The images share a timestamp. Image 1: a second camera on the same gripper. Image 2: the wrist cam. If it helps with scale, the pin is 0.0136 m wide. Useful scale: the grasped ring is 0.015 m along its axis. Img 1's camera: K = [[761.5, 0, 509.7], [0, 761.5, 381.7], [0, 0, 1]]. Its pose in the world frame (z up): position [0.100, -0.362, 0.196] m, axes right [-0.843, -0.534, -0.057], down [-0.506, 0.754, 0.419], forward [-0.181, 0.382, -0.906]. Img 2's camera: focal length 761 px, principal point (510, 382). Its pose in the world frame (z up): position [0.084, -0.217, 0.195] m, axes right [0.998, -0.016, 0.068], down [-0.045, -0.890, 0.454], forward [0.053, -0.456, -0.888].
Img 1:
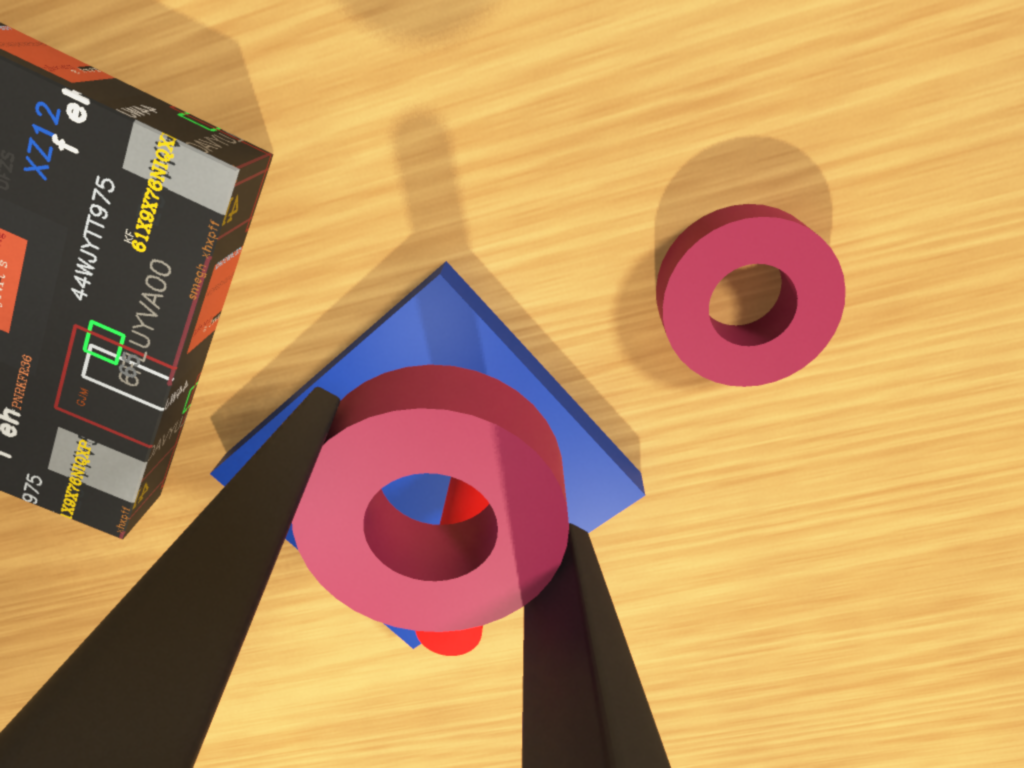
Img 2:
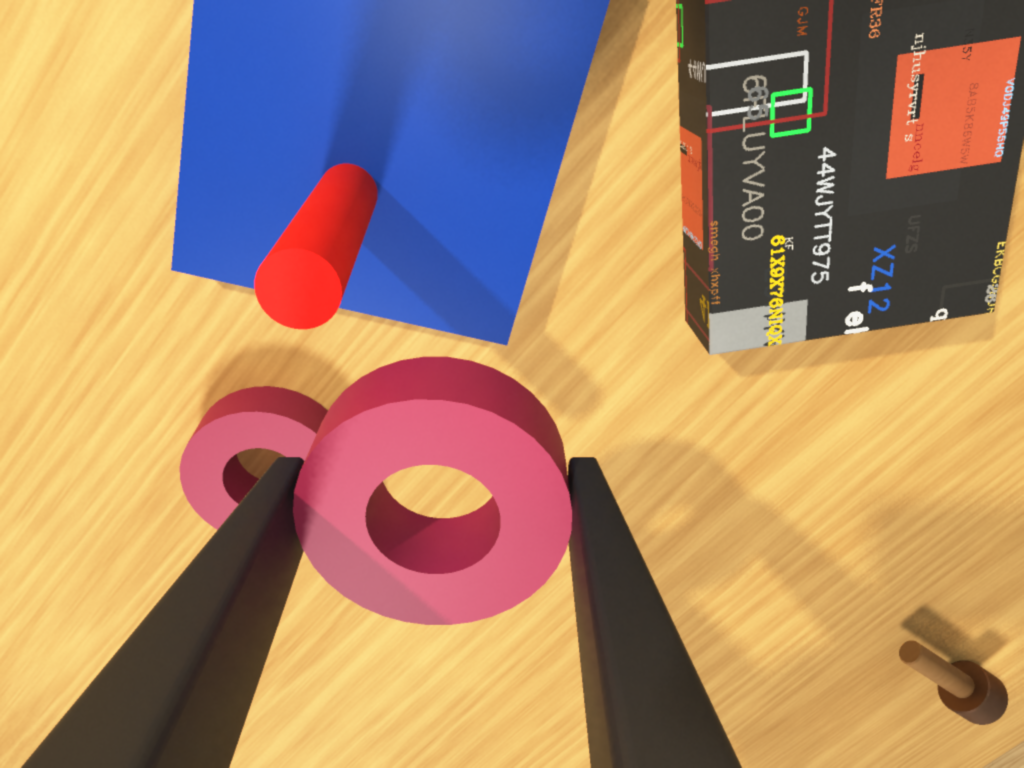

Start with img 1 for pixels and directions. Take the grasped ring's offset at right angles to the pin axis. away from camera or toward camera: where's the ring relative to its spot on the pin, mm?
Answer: toward camera, 38.0 mm

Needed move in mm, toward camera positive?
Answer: -38.0 mm

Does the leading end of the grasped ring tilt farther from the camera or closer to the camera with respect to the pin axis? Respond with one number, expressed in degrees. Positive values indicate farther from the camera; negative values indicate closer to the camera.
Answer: -1.5

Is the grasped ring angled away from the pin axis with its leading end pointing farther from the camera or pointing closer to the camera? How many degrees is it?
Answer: Closer, 1.5°

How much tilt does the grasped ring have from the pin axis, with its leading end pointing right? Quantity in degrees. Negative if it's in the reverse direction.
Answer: -3.6

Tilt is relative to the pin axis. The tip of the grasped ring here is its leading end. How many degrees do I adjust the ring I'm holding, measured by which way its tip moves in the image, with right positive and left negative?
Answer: 3.6°

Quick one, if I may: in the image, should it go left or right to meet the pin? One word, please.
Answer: right

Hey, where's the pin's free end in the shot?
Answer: (448, 630)

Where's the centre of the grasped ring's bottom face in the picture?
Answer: (438, 475)

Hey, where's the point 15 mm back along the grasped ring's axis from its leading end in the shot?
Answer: (430, 529)

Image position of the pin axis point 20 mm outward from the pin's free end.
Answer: (434, 710)

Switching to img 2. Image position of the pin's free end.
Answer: (298, 290)

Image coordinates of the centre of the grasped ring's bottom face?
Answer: (440, 468)

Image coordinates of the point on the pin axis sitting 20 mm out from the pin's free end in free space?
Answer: (272, 341)

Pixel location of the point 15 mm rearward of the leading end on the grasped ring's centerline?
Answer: (433, 521)

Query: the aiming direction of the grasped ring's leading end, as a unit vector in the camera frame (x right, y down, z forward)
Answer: [0.00, -0.45, 0.89]

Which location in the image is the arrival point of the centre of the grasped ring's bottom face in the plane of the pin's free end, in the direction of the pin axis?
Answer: (441, 457)

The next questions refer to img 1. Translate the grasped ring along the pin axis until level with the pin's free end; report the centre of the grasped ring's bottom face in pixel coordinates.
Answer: (441, 465)
